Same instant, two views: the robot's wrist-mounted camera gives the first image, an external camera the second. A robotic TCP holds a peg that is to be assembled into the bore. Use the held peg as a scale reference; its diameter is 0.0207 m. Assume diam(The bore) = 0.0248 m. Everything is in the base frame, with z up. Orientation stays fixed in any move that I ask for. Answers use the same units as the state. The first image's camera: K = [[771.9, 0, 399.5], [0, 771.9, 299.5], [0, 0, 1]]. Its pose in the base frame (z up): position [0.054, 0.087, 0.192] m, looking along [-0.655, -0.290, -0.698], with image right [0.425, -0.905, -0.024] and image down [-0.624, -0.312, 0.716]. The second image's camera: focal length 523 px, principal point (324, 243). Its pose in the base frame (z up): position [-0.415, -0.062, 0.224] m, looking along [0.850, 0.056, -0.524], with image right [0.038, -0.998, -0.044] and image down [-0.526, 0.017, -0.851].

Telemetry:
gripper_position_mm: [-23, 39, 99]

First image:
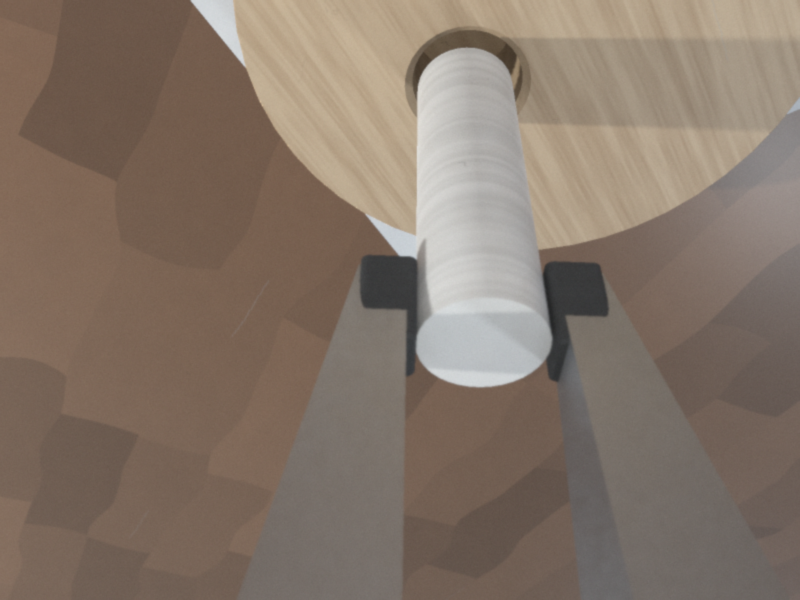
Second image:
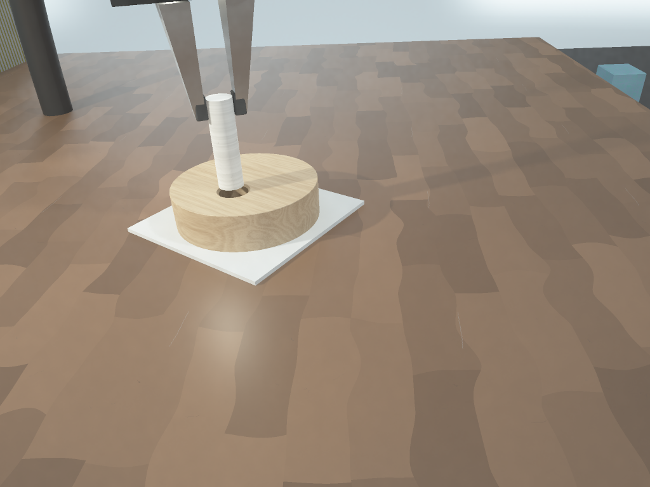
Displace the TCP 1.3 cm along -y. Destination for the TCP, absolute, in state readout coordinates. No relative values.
[-23, 26, 99]
